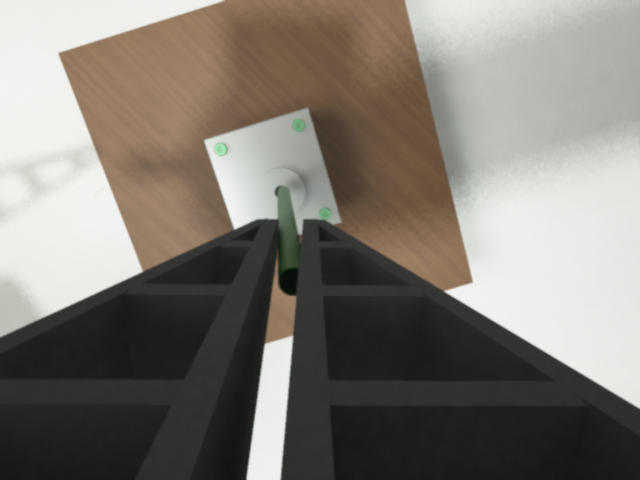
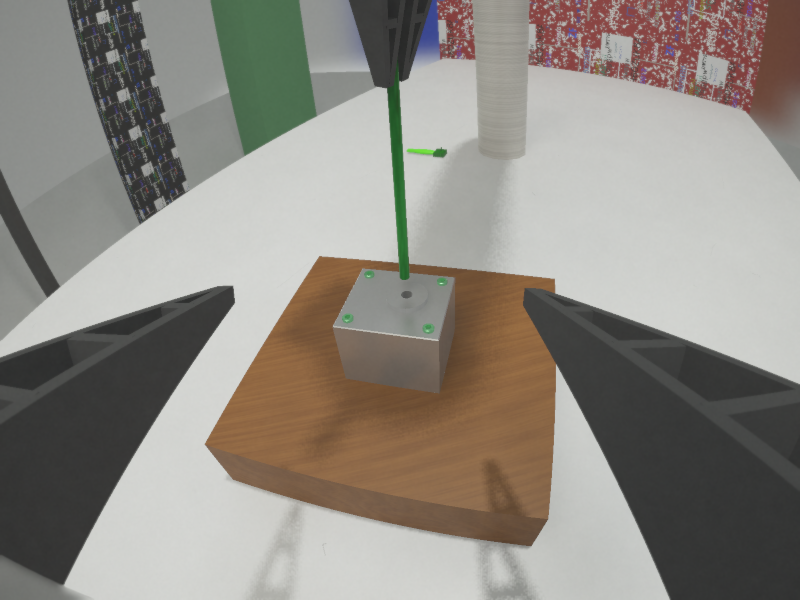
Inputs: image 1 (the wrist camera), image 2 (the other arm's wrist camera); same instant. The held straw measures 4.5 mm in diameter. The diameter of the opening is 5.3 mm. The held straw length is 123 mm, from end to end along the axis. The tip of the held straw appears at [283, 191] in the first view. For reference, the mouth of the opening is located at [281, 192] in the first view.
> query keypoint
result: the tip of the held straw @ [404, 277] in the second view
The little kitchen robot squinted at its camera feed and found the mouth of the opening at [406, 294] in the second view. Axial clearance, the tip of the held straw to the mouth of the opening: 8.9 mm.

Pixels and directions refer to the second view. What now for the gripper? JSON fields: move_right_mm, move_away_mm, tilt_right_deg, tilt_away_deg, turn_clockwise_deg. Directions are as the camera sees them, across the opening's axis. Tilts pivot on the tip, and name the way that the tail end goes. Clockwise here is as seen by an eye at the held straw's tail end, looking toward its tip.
{"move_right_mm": 0.2, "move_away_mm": -1.7, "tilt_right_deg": -1, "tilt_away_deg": -2, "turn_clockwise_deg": 0}
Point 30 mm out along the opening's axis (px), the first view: [277, 202]
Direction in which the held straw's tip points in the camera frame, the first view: [-0.08, -0.21, 0.97]
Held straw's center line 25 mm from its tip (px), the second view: [401, 227]
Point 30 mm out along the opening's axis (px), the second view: [401, 239]
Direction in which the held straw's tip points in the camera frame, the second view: [0.05, 0.77, 0.64]
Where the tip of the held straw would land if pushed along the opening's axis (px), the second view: [406, 292]
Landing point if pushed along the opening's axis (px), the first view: [284, 189]

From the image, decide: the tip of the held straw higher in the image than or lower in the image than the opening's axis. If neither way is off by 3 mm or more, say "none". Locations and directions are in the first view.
none

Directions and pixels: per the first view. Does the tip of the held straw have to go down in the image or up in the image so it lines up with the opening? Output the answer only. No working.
Down
